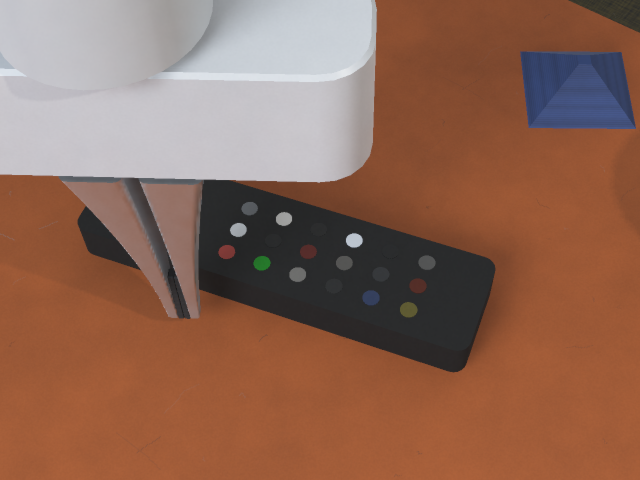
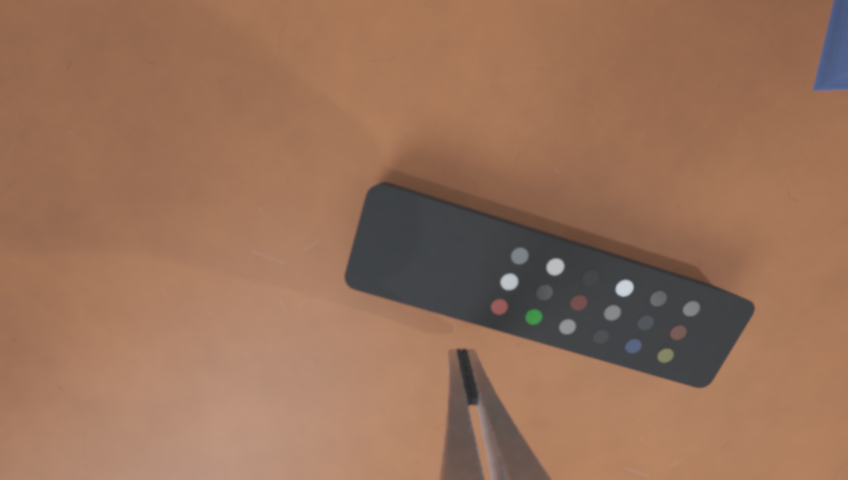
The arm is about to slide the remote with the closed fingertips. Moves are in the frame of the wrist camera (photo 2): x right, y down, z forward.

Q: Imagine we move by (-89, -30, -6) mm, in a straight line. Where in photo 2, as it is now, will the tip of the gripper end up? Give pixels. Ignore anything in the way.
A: (268, 292)

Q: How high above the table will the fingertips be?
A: 10 mm

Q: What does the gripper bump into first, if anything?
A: Nothing
